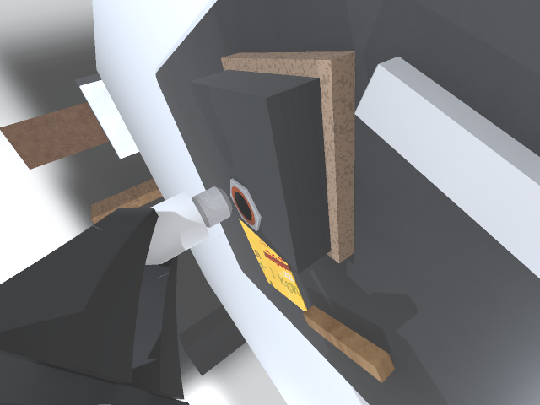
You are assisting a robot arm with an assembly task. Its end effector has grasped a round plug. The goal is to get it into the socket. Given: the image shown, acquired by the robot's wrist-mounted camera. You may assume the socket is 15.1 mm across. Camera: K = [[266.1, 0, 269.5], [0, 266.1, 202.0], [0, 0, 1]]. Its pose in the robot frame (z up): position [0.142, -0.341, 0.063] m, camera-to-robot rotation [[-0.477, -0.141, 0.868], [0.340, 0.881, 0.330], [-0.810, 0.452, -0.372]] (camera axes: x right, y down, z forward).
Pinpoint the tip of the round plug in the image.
[226, 199]

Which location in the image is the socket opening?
[242, 206]

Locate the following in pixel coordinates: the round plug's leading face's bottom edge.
[231, 210]

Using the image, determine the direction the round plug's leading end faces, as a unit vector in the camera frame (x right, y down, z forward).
[0.81, -0.45, 0.37]

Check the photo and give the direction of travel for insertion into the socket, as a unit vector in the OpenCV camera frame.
[0.81, -0.45, 0.37]

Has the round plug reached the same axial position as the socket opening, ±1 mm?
No

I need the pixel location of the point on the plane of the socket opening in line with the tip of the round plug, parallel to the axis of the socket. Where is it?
[238, 192]

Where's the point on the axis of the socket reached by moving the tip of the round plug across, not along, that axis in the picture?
[230, 212]

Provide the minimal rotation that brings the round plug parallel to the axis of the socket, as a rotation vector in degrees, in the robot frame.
[0, 0, 0]

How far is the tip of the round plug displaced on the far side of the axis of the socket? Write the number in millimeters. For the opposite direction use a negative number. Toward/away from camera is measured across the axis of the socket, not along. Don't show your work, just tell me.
-4.1

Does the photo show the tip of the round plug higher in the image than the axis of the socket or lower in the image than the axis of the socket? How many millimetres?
Higher, 6.0 mm

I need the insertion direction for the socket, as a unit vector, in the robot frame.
[0.00, 0.00, -1.00]

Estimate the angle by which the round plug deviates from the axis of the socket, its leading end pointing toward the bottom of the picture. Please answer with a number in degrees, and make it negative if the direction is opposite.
0

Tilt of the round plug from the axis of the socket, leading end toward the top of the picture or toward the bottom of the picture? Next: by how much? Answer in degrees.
0 deg

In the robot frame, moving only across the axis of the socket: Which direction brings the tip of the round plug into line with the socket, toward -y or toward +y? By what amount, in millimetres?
+y, 7.0 mm

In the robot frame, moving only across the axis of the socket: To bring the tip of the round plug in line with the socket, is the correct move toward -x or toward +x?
+x

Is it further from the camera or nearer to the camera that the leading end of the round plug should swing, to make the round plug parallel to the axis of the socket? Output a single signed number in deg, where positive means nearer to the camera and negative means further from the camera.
0

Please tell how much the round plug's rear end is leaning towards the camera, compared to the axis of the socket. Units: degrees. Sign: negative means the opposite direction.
0
